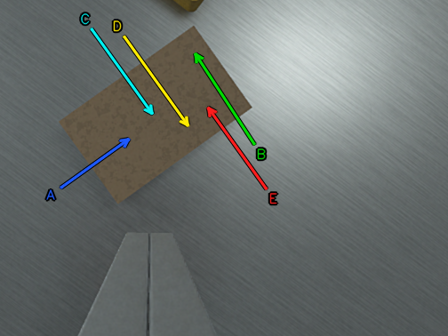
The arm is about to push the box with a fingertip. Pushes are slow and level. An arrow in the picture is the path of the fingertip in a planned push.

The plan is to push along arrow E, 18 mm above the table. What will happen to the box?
It slides, and turns counterclockwise by about 20° (seen from above).
